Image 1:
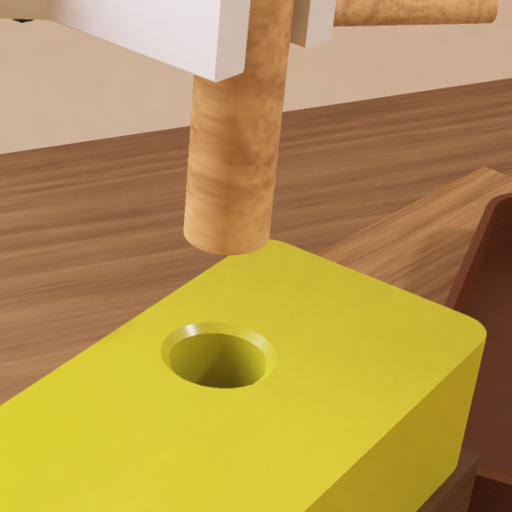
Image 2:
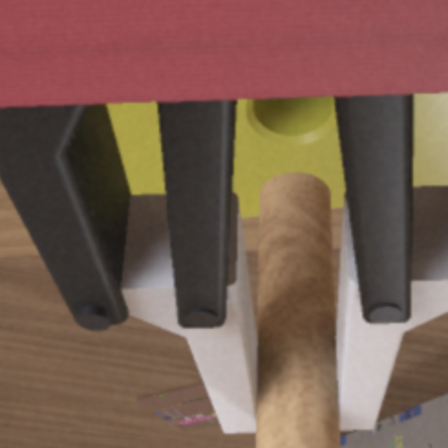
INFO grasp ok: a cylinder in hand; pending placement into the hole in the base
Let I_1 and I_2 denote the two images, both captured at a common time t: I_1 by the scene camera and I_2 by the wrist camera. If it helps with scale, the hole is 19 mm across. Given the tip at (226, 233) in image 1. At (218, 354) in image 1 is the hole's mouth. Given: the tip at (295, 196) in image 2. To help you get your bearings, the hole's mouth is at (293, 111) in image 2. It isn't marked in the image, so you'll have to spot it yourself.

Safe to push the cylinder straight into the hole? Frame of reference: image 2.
Yes. It's lined up and straight, so slide it straight in.
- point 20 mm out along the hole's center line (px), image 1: (226, 264)
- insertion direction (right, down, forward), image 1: [-0.03, 0.84, 0.54]
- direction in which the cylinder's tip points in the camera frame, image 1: [-0.02, 0.84, 0.55]
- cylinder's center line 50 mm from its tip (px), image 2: (297, 406)
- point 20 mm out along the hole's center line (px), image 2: (294, 177)
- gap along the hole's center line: 26.0 mm
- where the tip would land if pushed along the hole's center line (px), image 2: (293, 108)
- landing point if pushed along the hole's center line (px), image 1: (215, 351)
